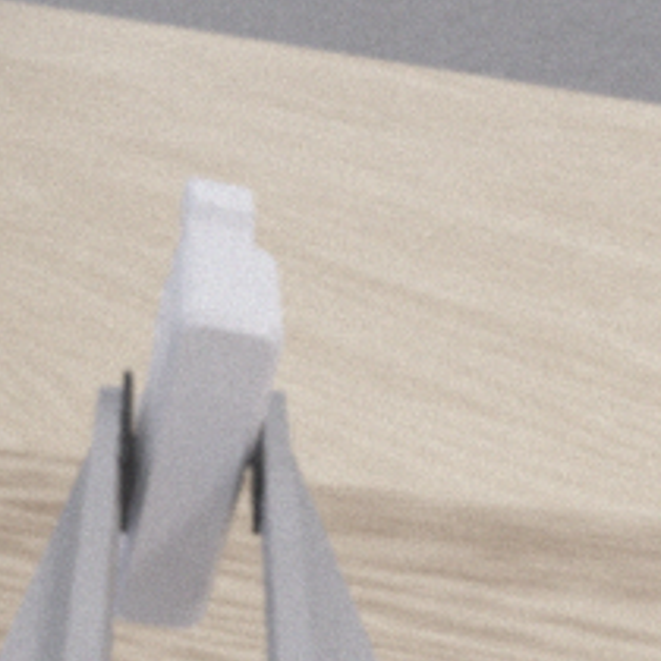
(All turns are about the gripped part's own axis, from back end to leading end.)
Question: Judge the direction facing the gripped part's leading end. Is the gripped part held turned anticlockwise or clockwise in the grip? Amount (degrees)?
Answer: 11° anticlockwise

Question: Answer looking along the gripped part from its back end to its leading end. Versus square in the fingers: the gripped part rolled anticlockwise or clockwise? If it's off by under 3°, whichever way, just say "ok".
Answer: Clockwise

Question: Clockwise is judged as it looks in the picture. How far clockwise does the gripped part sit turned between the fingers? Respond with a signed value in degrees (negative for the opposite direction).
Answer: 11

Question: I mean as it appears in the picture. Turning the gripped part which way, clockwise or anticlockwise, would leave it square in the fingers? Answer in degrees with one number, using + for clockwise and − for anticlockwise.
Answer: -11
